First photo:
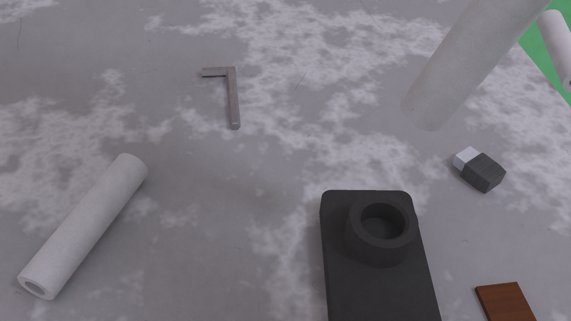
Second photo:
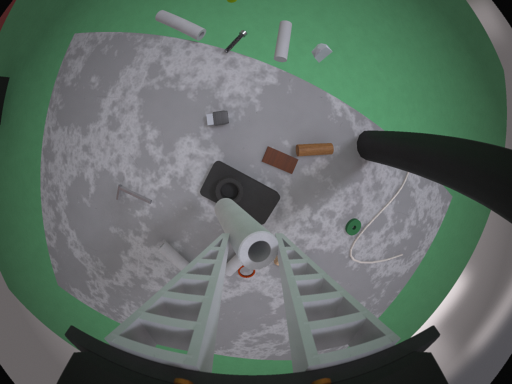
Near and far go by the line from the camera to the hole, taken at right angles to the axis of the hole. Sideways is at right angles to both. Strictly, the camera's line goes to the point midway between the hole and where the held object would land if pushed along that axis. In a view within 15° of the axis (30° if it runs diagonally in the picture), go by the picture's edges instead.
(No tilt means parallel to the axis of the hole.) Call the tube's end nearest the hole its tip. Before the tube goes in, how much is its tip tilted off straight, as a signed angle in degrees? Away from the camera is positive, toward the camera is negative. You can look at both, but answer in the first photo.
+3.0°

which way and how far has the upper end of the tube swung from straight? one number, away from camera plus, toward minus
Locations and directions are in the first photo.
-3.0°

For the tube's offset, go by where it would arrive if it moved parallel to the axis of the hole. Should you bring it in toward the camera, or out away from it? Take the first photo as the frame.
In toward the camera

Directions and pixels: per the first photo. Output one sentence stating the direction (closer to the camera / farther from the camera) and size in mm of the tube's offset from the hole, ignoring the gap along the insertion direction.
The tube is 3.8 mm farther from the camera.

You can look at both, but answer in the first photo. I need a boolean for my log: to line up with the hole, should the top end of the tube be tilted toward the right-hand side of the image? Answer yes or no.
no

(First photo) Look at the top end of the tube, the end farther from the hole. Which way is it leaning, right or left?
Right

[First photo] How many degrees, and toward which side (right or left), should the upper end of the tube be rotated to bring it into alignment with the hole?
15.4° to the left

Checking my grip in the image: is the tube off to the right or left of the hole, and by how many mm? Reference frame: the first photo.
Right, 2.9 mm
